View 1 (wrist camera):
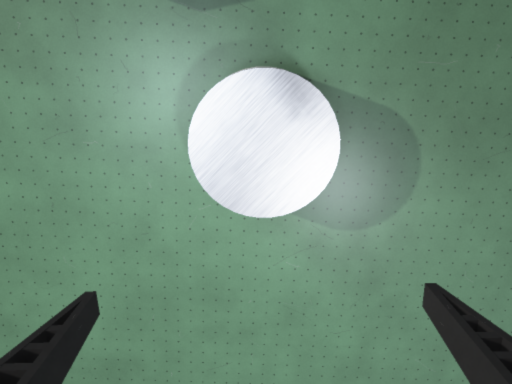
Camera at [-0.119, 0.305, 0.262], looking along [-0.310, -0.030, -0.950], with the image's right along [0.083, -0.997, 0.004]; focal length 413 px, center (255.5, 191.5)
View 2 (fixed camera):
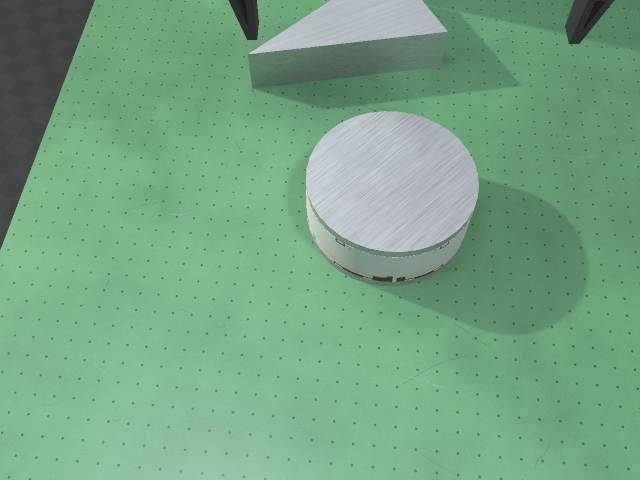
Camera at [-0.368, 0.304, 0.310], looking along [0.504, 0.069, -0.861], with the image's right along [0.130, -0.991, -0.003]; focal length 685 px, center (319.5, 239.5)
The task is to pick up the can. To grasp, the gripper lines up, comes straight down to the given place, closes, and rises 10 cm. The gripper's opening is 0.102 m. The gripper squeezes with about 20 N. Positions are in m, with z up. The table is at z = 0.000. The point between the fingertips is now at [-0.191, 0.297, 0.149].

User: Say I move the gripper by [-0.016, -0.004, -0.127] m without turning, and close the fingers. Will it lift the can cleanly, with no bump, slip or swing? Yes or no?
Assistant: No

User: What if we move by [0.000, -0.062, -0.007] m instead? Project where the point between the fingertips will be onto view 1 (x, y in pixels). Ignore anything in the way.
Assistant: [446, 300]

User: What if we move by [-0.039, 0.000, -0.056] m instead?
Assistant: [251, 303]

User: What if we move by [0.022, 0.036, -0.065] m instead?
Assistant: [181, 168]

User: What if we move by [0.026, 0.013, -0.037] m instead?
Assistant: [229, 181]

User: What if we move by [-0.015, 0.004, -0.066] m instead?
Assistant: [246, 247]

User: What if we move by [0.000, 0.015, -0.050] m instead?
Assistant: [224, 231]

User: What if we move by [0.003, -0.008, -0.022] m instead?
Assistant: [281, 259]
